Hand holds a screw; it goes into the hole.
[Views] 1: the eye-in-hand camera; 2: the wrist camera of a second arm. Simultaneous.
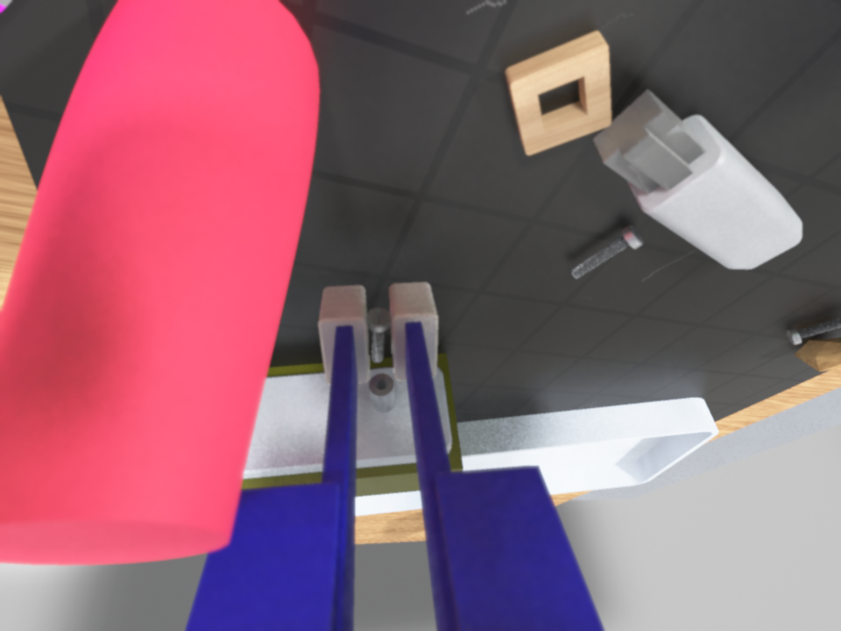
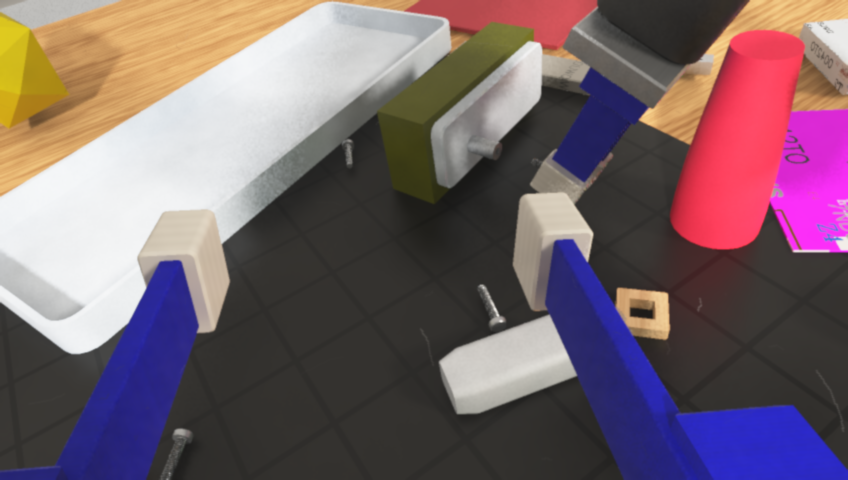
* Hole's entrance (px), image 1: [381, 384]
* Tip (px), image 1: [377, 357]
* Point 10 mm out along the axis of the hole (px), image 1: [378, 368]
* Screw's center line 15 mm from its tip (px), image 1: [378, 323]
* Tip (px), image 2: [533, 161]
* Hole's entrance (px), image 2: [497, 151]
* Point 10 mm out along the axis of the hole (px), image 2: [519, 157]
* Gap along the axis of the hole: 1.60 cm
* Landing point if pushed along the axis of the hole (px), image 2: [497, 151]
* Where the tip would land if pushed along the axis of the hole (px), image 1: [381, 384]
